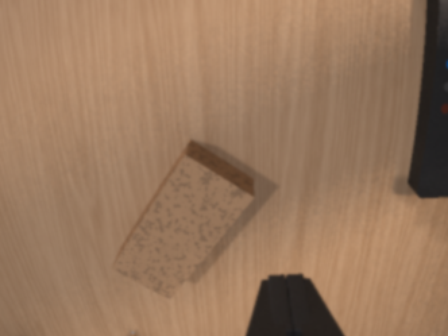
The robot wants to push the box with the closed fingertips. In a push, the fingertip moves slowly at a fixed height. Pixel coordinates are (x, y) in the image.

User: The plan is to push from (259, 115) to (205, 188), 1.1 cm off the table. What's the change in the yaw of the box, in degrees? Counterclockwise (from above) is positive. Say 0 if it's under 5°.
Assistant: 0
